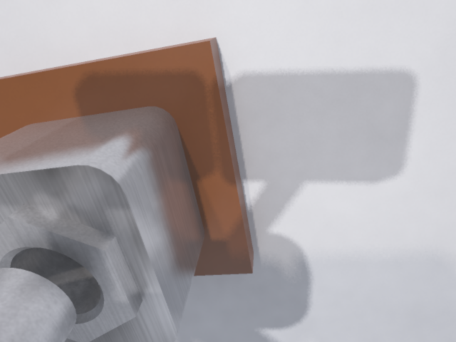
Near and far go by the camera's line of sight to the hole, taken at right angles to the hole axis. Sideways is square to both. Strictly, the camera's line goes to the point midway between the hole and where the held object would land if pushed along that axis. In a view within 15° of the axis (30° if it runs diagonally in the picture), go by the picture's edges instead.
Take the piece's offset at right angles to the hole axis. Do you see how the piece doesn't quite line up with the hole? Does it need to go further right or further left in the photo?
It needs to go further right.
